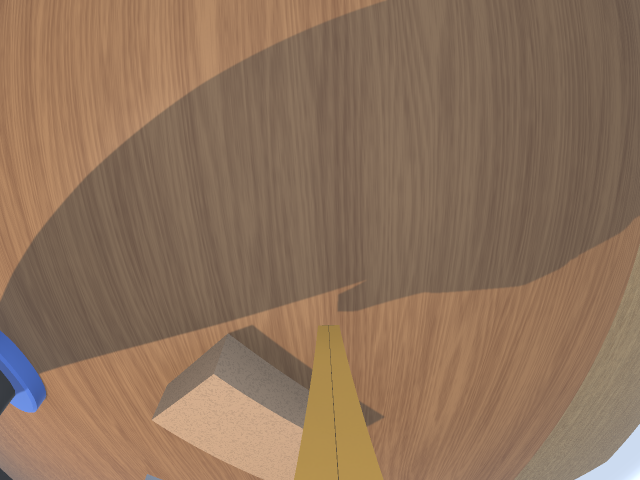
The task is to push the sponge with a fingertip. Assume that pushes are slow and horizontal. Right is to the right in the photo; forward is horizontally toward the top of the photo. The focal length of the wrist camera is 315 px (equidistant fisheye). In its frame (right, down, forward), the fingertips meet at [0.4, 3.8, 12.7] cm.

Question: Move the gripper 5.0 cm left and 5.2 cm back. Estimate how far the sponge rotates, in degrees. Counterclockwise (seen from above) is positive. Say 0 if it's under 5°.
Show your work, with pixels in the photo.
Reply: The push goes from [328, 331] to [232, 405].
In the photo, it goes mostly left.
The center of mass is at [260, 426].
The push's line passes above the center of mass.
Pushing left, above the center of mass, turns it counterclockwise.
Answer: 23
